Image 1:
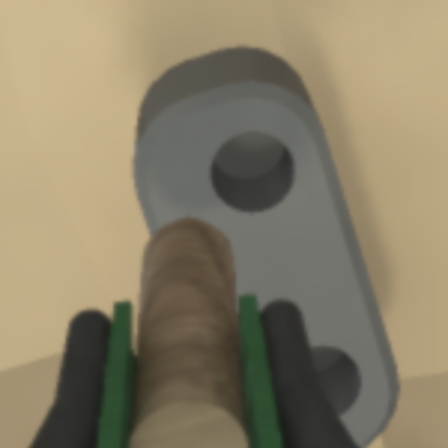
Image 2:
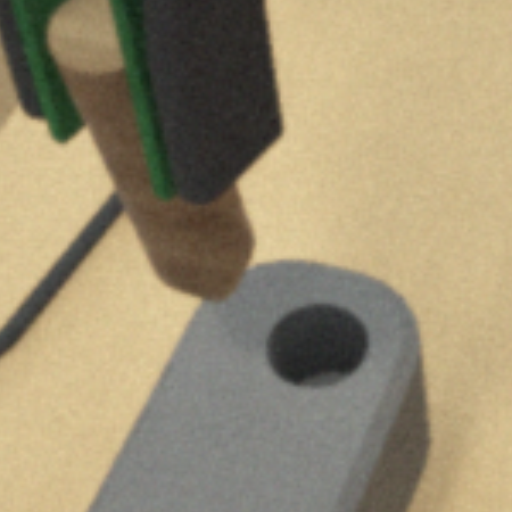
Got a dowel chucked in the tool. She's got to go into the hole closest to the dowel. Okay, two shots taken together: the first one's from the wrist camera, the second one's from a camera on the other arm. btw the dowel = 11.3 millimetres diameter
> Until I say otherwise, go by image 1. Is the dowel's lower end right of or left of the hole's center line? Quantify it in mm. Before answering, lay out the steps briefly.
Tip at (188, 233), hole at (252, 172)
Gap along the axis ≈ 9.7 mm
Pushed straight in, it lands at (187, 206)
Its miss has a component of 69.1 px left
Scale that way ≈ 7.34 px/mm
Offset = 69.1 / 7.34 = 9.4 mm
Final answer: 9.4 mm left

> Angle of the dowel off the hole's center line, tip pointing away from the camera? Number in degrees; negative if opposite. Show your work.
Tip at (188, 233)
30 mm back along its center line: (188, 374)
If it were straight, that would be at (192, 346)
The difference has a component of 27.7 px farther from the camera
At about 8.96 px/mm, that's 27.7 / 8.96 = 3.1 mm
Its tail end leans asin(3.1 / 30) = 6° that way, so its tip points closer to the camera
Final answer: -6

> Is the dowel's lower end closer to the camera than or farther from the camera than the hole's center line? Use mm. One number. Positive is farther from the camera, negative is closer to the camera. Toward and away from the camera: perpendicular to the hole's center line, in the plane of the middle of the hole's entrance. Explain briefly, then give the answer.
Image 1: tip at (188, 233), hole at (252, 172)
Image 2: tip at (217, 283), hole at (317, 345)
Let g be the gap along the axis, d the offset away from image 1's camera, and s the offset to the right in image 1
s ≈ -9.4 mm
In image 1 it looks 5.9 mm out along the axis: 0.34 g + 0.94 d + 0.08 s = 5.9
In image 2 it looks 8.6 mm out along the axis: 0.59 g - 0.61 d - 0.53 s = 8.6
Solving: g = 9.8 mm, d = 3.5 mm
Final answer: +3.5

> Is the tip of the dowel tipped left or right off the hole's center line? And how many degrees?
1° right

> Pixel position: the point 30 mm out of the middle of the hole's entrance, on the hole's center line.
(270, 263)

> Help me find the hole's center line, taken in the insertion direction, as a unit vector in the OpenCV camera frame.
[-0.08, -0.15, 0.99]

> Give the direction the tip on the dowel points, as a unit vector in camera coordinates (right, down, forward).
[-0.07, -0.25, 0.97]

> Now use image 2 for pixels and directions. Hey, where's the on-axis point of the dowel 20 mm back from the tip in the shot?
(171, 174)

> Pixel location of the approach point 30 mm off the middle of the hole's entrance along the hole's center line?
(285, 167)

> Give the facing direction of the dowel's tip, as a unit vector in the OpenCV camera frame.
[0.12, 0.62, 0.78]

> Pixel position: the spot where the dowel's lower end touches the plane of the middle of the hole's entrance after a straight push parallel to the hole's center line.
(230, 336)

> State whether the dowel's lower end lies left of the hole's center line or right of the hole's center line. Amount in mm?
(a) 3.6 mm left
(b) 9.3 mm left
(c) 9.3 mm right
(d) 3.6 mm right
b

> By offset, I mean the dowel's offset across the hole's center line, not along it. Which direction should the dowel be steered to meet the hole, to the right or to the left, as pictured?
It should be steered to the right.

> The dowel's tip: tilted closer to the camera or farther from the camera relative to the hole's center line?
farther

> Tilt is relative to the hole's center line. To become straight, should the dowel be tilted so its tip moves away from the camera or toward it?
It should be tilted so its tip moves toward the camera.
